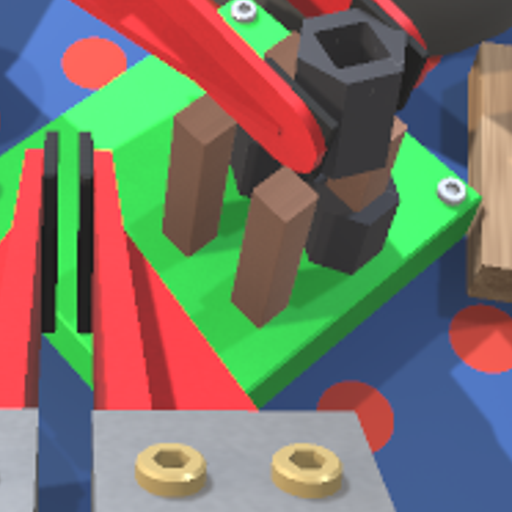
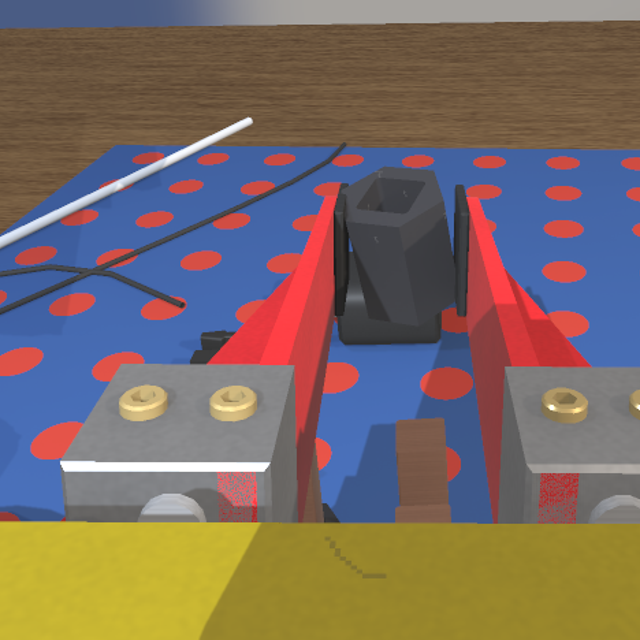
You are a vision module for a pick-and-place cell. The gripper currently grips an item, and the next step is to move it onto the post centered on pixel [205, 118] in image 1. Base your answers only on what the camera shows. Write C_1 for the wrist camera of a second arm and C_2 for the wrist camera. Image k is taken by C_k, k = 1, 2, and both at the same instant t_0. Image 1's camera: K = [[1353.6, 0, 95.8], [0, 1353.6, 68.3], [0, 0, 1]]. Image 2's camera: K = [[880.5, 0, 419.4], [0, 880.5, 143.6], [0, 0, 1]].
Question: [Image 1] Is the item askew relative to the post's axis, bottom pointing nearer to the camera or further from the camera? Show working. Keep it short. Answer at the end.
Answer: If it were straight, the item would be seen about 35° from end-on
It's seen about 46° from end-on
Its upper end leans 46 - 35 = 11° further from the camera, so its bottom points nearer to the camera
=> nearer
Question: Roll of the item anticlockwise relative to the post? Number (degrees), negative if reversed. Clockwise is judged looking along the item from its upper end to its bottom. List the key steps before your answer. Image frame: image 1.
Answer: Across its bottom, its midline runs from [289, 153] to [386, 130]
Matched to the post, that would run from [301, 166] to [373, 117]
So it's rolled about 23° clockwise
=> -23
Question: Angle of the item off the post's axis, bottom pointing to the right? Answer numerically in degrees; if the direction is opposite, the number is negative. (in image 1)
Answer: 4
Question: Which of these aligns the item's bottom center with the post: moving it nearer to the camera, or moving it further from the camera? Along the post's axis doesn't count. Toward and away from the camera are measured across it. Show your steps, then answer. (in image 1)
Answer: Image 1: bottom at [338, 141], post at [205, 118]
Image 2: bottom at [410, 292], post at [423, 526]
Let g be the gap along the axis, d the offset away from image 1's camera, and s the offset to the right in image 1
s ≈ 25.3 mm
In image 1 it looks -0.7 mm out along the axis: 0.58 g + 0.81 d - 0.06 s = -0.7
In image 2 it looks 40.7 mm out along the axis: 0.72 g - 0.4 d + 0.57 s = 40.7
Solving: g = 26.5 mm, d = -18.0 mm
=> further
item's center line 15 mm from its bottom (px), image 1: [347, 78]
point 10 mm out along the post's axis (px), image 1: [209, 89]
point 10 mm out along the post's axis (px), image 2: [420, 478]
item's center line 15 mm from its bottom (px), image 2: [398, 229]
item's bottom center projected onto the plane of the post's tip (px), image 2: [417, 409]
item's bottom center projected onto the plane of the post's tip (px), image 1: [316, 219]
